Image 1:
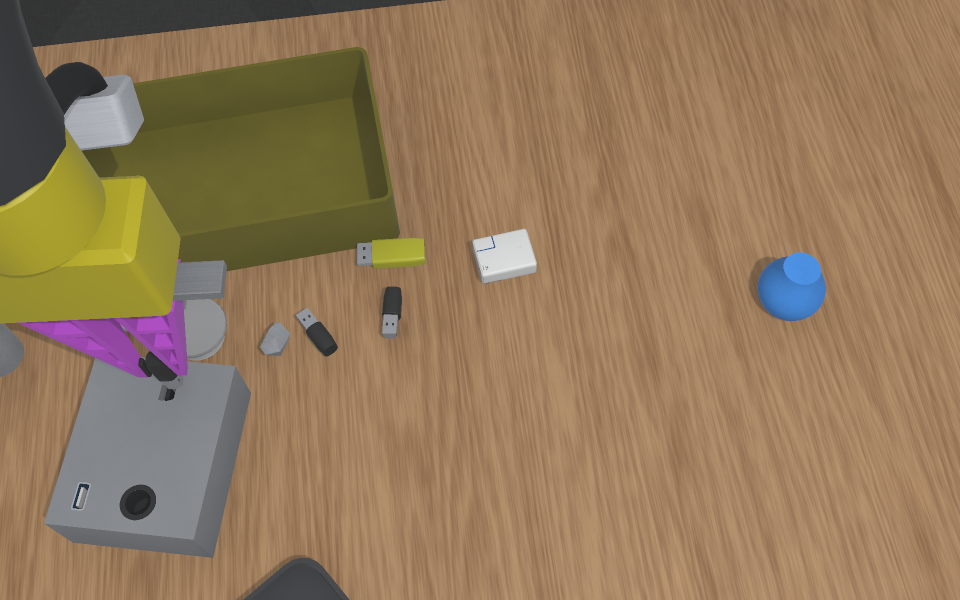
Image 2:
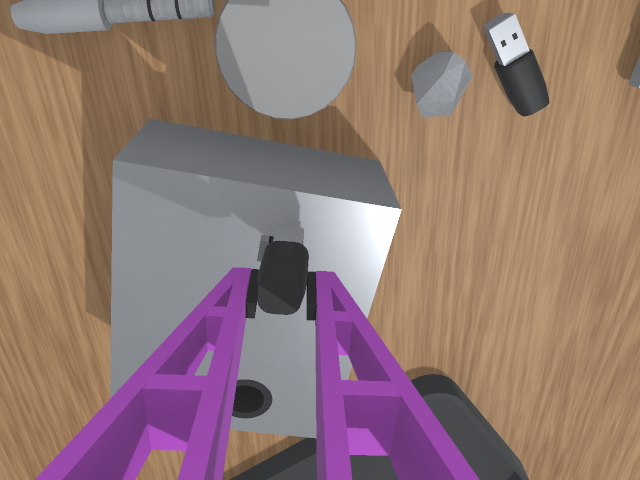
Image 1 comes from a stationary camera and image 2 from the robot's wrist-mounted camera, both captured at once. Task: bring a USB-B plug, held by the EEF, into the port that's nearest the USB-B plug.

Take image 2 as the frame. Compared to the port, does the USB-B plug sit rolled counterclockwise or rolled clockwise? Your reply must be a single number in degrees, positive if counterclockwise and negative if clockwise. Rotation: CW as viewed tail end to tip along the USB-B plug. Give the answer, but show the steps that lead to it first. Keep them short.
Across its tip, its midline runs from [277, 235] to [303, 237]
Matched to the port, that would run from [277, 233] to [303, 239]
So it's rolled about 8° counterclockwise
Answer: 8
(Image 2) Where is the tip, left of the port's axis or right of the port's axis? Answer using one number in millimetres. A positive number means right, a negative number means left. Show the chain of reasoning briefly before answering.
Tip at [290, 236], port at [273, 250]
Gap along the axis ≈ 1.6 mm
Pushed straight in, it lands at [290, 233]
Its miss has a component of 16.7 px right
Scale that way ≈ 3.61 px/mm
Offset = 16.7 / 3.61 = 4.6 mm
Answer: 4.6
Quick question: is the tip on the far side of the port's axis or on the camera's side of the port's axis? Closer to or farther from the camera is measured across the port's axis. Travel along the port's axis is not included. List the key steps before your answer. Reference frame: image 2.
Image 2: tip at [290, 236], port at [273, 250]
Image 1: tip at [176, 381], port at [167, 393]
Let g be the gap along the axis, d the offset away from image 2's camera, and s the offset to the right in image 2
s ≈ 4.6 mm
In image 2 it looks -4.0 mm out along the axis: 0.5 g + 0.86 d - 0.03 s = -4.0
In image 1 it looks 1.9 mm out along the axis: 0.48 g - 0.68 d - 0.55 s = 1.9
Solving: g = 1.6 mm, d = -5.4 mm
Answer: camera's side
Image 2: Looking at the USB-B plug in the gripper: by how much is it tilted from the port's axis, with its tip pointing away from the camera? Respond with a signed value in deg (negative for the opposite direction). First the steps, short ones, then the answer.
Tip at [290, 236]
20 mm back along its center line: [283, 275]
If it were straight, that would be at [290, 276]
The difference has a component of 1.3 px towards the camera
At about 3.53 px/mm, that's 1.3 / 3.53 = 0.4 mm
Its tail end leans asin(0.4 / 20) = 1° that way, so its tip points away from the camera
Answer: 1
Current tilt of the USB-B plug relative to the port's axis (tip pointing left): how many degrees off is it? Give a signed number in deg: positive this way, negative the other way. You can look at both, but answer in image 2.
-5
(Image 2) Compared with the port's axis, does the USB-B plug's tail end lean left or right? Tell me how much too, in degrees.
5 degrees left
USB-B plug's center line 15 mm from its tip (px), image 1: [165, 370]
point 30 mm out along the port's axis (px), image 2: [269, 316]
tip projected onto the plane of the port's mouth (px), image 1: [177, 383]
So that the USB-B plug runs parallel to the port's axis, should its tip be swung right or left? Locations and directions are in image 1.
left
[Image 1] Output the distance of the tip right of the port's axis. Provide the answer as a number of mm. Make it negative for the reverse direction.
4.5
